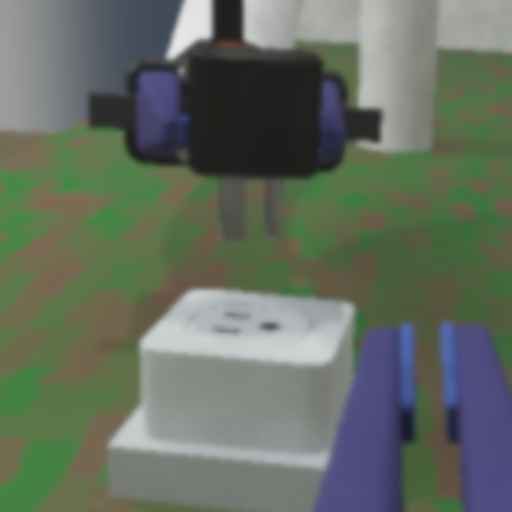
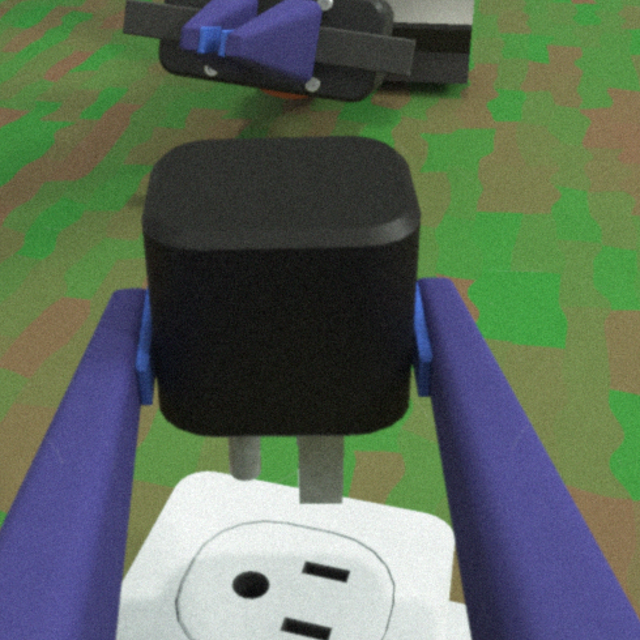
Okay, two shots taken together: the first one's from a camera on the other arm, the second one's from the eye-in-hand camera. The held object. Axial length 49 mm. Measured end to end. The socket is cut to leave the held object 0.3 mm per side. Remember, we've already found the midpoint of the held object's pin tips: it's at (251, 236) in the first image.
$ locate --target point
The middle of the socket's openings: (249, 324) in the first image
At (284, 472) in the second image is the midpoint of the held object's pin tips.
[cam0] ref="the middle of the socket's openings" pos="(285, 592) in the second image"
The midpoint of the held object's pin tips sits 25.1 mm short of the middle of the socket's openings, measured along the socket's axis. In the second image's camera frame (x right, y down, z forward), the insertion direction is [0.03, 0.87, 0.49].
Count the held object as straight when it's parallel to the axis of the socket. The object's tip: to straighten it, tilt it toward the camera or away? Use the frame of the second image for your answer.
Toward, by 2.5°.
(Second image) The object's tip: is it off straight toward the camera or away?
Away, by 2.5°.
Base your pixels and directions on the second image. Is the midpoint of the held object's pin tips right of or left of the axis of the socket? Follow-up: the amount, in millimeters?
0.0 mm
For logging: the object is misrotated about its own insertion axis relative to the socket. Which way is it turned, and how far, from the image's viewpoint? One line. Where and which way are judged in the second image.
counterclockwise 16.8 degrees
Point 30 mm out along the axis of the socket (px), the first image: (251, 219)
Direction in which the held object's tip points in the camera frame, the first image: [-0.05, 0.96, 0.28]
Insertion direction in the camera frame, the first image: [-0.05, 0.95, 0.32]
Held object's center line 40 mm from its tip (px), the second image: (280, 242)
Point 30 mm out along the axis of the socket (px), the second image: (284, 445)
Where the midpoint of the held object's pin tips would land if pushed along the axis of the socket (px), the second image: (285, 593)
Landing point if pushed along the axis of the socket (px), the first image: (249, 324)
